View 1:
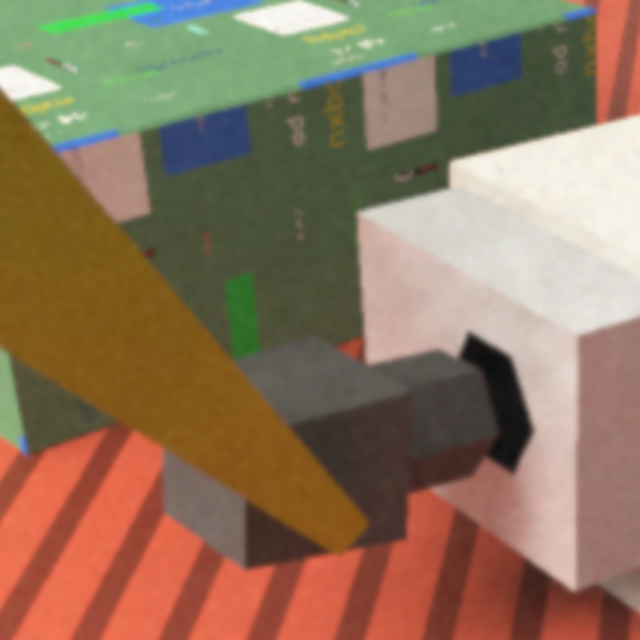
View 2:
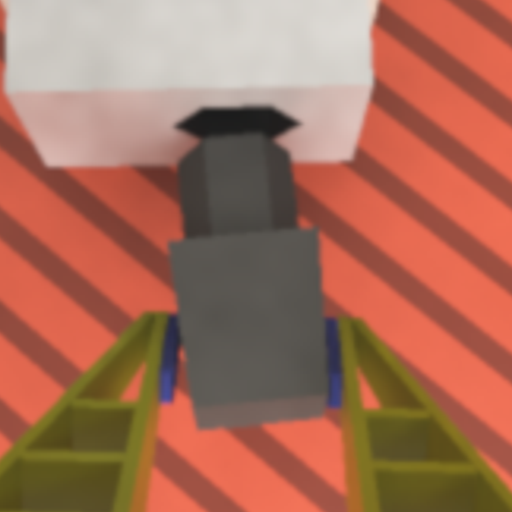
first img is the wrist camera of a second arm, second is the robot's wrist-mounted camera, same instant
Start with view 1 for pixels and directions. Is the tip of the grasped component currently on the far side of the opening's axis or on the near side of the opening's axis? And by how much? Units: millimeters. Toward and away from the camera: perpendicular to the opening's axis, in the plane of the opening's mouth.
far side, 0.6 mm
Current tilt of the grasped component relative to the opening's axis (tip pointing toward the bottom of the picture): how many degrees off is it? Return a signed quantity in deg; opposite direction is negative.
+3
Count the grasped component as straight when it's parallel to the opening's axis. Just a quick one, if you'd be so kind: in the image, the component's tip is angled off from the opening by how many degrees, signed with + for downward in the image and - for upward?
+3°
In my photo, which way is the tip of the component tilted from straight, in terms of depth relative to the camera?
Away from the camera
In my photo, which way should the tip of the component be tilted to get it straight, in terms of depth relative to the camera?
Toward the camera
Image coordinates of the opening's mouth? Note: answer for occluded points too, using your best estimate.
(491, 403)
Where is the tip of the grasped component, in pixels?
(459, 412)
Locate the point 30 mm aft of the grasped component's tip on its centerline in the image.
(243, 466)
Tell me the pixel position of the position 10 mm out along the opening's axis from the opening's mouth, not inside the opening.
(420, 426)
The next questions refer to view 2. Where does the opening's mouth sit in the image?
(237, 125)
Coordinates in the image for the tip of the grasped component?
(233, 154)
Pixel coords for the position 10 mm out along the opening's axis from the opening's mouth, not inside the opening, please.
(239, 196)
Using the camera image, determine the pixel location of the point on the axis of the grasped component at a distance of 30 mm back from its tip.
(256, 373)
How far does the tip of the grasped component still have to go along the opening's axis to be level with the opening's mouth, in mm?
4.1 mm
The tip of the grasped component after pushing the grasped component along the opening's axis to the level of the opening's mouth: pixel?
(232, 125)
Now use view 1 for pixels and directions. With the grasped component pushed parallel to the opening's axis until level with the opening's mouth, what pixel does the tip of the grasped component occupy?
(488, 402)
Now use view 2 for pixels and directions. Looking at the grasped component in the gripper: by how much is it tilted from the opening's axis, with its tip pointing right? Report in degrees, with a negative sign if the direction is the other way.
-4
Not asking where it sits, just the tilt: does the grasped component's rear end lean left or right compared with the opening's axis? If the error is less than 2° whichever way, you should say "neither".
right
